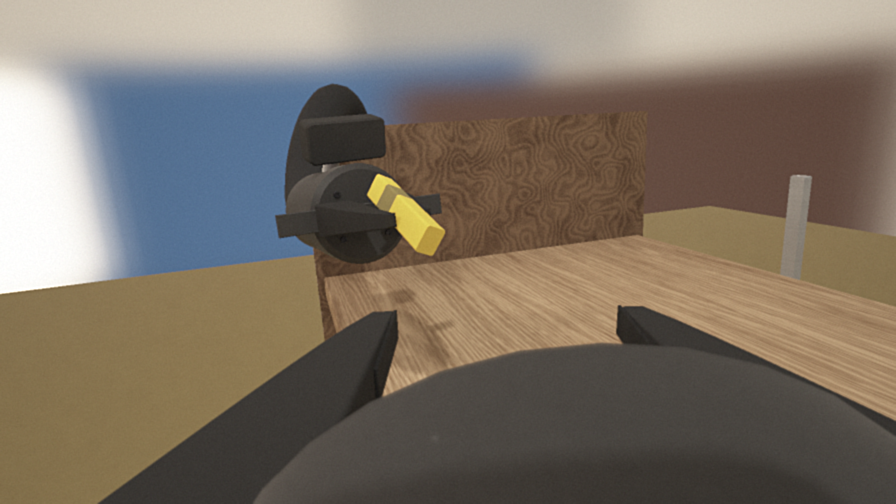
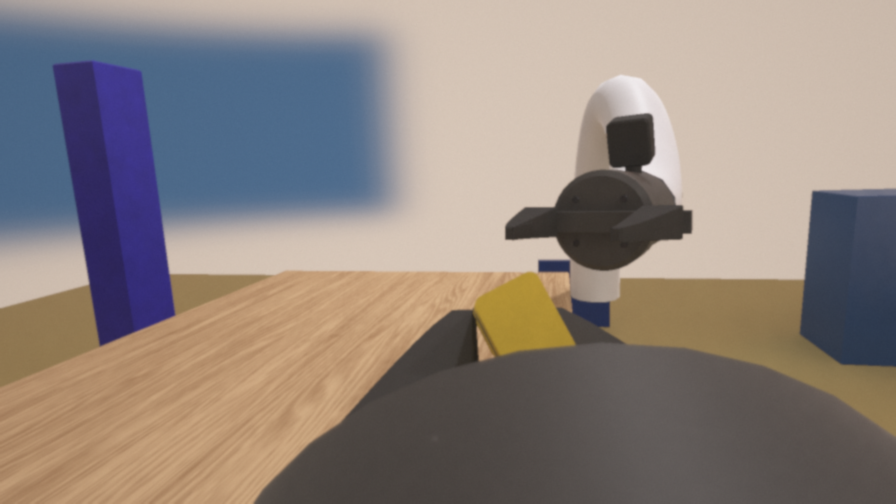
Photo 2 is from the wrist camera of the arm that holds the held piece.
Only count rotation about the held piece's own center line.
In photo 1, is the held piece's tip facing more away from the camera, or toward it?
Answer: toward
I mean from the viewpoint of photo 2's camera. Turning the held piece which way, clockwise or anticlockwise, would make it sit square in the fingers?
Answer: clockwise
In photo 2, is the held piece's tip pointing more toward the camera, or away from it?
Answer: away
